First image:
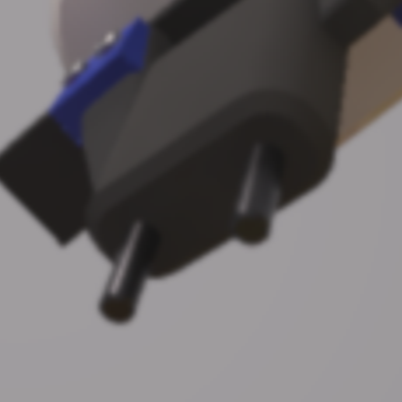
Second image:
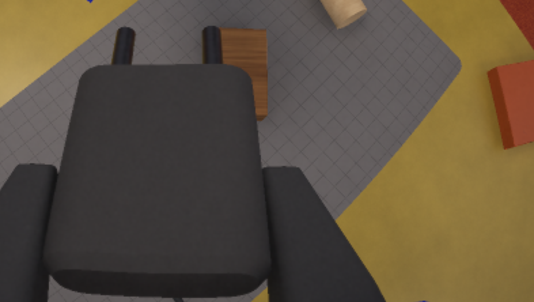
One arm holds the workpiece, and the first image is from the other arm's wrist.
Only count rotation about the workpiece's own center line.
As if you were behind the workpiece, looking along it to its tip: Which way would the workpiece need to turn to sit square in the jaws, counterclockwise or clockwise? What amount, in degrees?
Clockwise, 4.0 deg
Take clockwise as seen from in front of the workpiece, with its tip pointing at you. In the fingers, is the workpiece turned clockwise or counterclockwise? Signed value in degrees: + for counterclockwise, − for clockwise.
-4.0
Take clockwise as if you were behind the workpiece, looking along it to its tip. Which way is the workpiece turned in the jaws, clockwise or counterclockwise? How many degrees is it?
Counterclockwise, 4.0 deg
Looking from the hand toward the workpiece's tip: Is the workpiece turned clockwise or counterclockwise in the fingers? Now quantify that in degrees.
Counterclockwise, 4.0 deg
